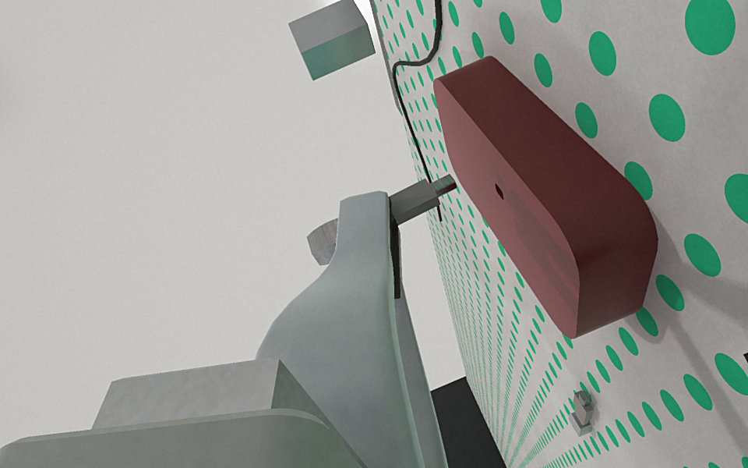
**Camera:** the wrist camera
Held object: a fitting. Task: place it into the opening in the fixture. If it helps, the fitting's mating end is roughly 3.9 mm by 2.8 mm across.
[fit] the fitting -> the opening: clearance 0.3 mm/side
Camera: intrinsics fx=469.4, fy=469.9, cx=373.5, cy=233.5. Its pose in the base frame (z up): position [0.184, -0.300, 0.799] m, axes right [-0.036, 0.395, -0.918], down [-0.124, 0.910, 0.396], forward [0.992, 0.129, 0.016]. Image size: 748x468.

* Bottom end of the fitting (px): [453, 180]
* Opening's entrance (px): [499, 191]
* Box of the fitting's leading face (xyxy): [449, 173, 457, 187]
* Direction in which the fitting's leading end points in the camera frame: [0.89, -0.45, -0.02]
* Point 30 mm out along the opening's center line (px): [389, 239]

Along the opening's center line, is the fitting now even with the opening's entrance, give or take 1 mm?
No
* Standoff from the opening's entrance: 10 mm
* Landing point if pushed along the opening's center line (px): [490, 164]
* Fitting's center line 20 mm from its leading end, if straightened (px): [378, 213]

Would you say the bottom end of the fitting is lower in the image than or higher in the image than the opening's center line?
Higher

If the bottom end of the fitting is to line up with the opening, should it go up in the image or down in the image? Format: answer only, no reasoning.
Down

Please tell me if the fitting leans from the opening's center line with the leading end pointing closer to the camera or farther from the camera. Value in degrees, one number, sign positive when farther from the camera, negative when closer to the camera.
0

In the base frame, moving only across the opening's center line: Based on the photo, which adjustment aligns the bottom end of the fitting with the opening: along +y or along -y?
+y

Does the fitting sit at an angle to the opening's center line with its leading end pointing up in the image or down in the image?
Up

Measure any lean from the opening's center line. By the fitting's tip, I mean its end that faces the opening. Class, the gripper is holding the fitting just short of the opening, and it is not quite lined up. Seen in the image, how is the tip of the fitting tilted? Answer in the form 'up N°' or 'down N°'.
up 3°

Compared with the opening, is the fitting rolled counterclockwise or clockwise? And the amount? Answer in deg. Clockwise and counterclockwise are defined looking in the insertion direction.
Unclear from this view: somewhere between 22 degrees clockwise and 8 degrees counterclockwise. I'd look again from closer, or from another side.

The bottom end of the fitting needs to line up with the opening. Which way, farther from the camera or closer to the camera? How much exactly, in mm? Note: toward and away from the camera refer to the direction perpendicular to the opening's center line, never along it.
3 mm farther

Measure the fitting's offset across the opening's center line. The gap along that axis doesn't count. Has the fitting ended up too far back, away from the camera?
No

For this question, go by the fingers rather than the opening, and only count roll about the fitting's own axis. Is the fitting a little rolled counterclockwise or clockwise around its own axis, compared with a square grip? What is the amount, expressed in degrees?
Hard to tell from this view: somewhere between 18 degrees clockwise and 12 degrees counterclockwise. I'd look again from closer, or from another side.

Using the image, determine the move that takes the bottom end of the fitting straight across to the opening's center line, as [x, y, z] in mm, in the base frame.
[1.9, 7.2, 0.0]

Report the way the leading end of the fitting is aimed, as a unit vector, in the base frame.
[0.00, -0.06, -1.00]
